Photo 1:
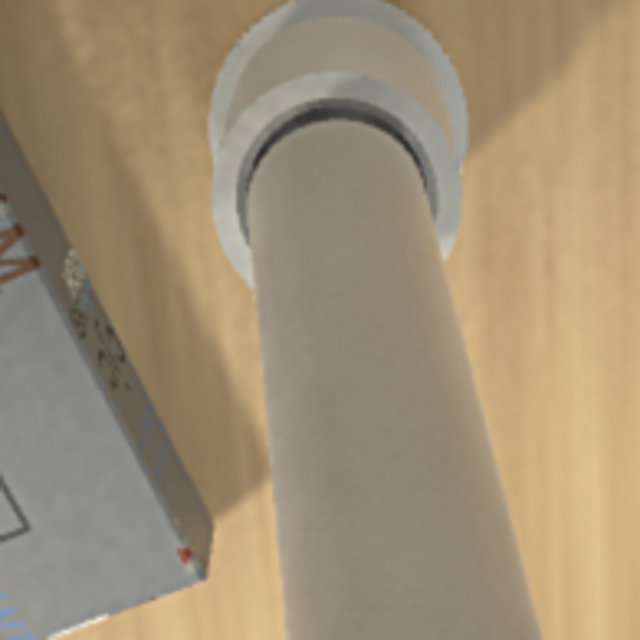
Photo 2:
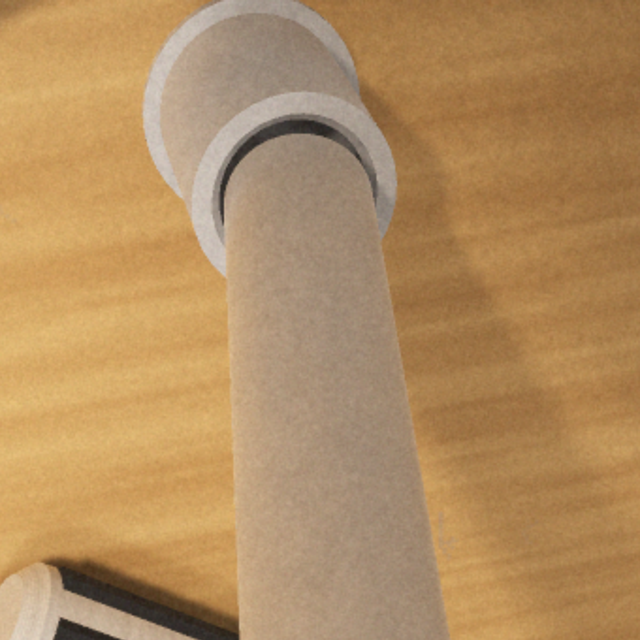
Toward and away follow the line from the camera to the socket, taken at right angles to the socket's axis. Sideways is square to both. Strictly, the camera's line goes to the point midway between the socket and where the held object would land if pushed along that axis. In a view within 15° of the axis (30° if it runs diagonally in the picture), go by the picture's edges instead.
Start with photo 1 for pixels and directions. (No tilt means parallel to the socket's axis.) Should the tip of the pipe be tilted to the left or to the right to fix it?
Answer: The tip should be tilted to the right.

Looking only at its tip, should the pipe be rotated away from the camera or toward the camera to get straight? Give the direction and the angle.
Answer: Away from the camera, 9°
